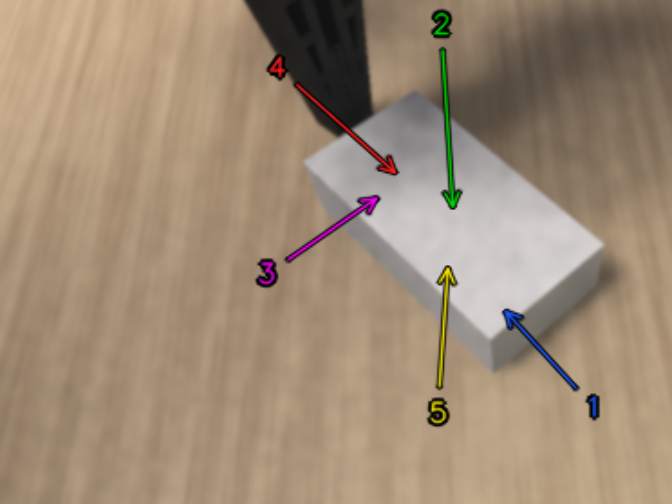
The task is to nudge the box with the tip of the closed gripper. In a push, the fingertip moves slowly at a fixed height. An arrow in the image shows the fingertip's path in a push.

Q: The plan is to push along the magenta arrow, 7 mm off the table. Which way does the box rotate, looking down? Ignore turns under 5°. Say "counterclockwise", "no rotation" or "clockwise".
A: clockwise
